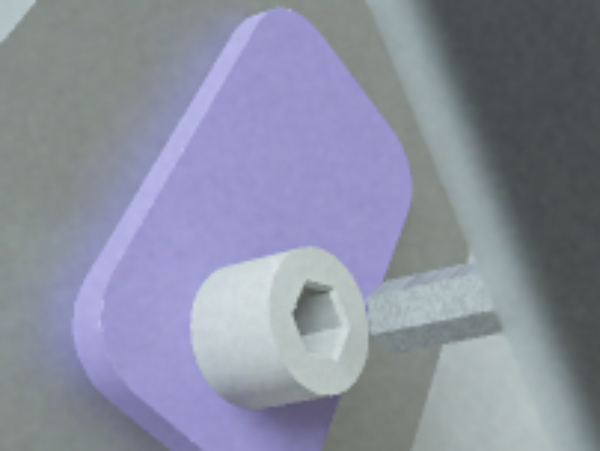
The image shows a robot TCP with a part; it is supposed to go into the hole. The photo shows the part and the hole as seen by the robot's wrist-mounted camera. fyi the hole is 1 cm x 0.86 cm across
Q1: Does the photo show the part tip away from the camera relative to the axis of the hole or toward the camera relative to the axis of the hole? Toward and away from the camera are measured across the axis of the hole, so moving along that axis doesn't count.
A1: away
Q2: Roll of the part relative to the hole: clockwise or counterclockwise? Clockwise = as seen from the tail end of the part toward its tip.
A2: clockwise
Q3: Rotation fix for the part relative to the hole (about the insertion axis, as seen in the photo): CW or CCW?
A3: CCW
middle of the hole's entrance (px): (321, 320)
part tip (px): (385, 318)
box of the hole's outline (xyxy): [297, 285, 345, 355]
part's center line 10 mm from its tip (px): (450, 304)
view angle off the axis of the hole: 52.2°
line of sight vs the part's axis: 54.2°
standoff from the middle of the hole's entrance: 0.8 cm
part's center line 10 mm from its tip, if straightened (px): (450, 304)
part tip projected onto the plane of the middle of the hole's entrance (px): (338, 328)
